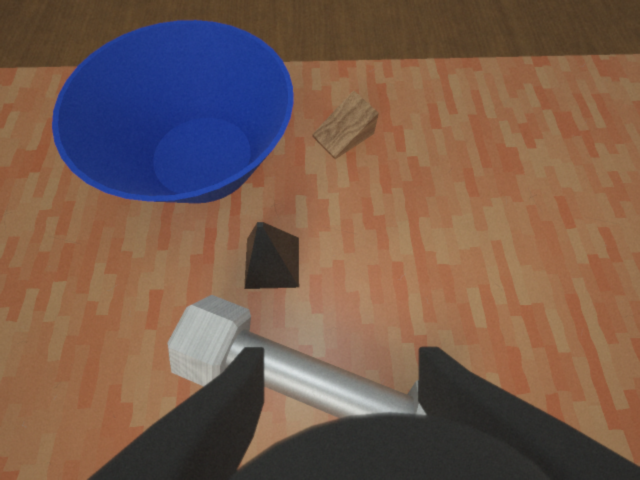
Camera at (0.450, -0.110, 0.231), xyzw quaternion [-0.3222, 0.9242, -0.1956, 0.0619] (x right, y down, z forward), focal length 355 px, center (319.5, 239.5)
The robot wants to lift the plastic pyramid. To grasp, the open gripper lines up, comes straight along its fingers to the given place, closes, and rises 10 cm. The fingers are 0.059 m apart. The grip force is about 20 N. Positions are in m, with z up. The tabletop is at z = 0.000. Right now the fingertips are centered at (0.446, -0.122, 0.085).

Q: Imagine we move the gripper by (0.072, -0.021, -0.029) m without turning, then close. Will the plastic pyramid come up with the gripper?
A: No

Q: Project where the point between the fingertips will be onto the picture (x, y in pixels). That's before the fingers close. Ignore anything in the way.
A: (253, 254)

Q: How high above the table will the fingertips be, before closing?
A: 0.057 m

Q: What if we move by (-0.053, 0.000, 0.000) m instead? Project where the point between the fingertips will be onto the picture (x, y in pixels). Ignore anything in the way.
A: (463, 476)

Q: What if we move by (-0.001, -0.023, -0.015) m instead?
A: (371, 335)

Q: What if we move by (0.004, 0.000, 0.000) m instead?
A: (333, 369)

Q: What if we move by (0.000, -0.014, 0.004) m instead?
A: (363, 345)
